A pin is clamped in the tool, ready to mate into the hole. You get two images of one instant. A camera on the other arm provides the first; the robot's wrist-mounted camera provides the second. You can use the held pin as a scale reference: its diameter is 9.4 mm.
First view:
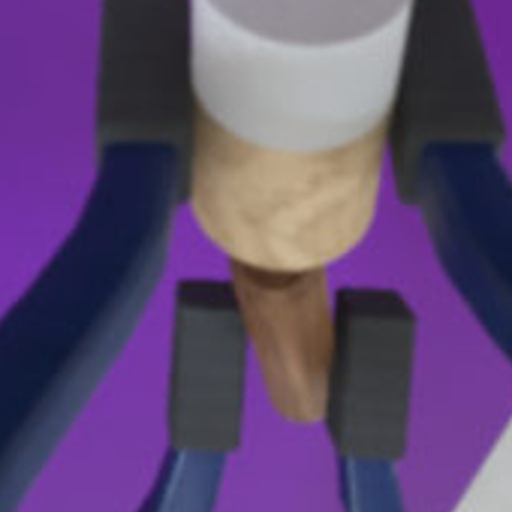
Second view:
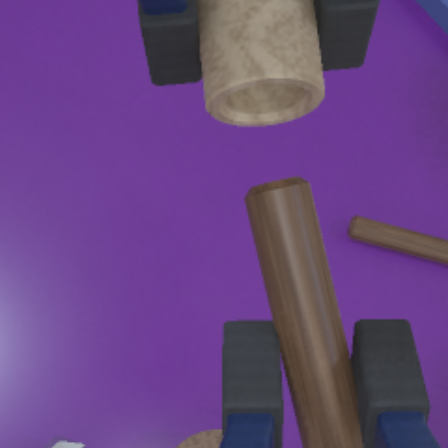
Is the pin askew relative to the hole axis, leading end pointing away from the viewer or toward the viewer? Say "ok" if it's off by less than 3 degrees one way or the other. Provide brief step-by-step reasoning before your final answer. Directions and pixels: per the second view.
If it were straight, the pin would be seen about 72° from end-on
It's seen about 87° from end-on
Its rear end leans 87 - 72 = 15° away from the viewer, so its leading end points toward the viewer
Answer: toward

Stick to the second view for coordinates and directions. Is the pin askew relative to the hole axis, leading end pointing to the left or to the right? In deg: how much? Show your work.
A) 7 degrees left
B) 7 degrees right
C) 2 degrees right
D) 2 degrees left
Leading end at (274, 182)
30 mm back along its center line: (323, 390)
If it were straight, that would be at (298, 399)
The difference has a component of 26.3 px to the right
At about 7.38 px/mm, that's 26.3 / 7.38 = 3.6 mm
Its rear end leans asin(3.6 / 30) = 7° that way, so its leading end points to the left
Answer: A
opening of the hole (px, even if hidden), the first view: (281, 192)
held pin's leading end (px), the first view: (275, 255)
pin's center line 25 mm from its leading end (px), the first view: (290, 328)
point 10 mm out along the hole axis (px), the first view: (275, 255)
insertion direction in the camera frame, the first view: [0.00, -0.73, -0.69]
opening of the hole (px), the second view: (265, 103)
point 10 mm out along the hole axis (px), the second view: (273, 171)
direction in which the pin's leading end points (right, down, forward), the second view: [-0.23, -0.97, -0.05]
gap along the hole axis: 11.3 mm
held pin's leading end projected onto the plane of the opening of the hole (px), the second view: (266, 106)
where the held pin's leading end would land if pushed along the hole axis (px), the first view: (282, 185)
